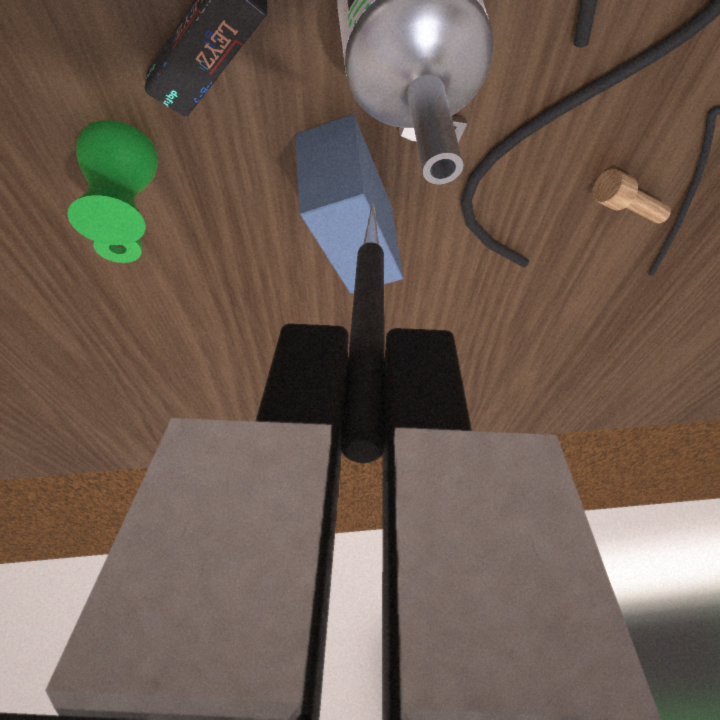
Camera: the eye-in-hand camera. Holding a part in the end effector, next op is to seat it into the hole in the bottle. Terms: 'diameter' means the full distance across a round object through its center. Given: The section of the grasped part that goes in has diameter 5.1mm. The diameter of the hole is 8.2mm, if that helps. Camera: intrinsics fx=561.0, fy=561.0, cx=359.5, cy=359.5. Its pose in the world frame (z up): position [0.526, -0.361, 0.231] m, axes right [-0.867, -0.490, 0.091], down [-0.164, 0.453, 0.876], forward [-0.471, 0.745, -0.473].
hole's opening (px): (443, 169)
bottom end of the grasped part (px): (372, 205)
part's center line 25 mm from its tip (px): (371, 235)
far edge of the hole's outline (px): (443, 178)
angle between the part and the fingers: 0°
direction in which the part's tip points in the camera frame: [0.03, -0.58, 0.81]
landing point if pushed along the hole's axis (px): (371, 193)
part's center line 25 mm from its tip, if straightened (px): (381, 266)

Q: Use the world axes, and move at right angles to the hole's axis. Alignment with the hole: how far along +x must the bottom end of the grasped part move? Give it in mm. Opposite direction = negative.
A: -15.7

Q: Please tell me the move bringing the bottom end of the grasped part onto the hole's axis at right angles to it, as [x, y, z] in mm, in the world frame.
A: [-15.7, -18.5, 0.0]

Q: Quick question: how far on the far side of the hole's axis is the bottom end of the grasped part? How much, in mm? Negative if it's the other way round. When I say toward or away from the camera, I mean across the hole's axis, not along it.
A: 3.6

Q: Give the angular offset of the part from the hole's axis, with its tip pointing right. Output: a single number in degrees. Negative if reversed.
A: 1

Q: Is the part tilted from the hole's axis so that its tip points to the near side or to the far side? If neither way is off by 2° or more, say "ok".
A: far side

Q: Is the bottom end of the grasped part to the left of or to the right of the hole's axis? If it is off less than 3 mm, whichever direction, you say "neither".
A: left

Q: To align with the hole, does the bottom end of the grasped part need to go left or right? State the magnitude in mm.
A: 24.0 mm right
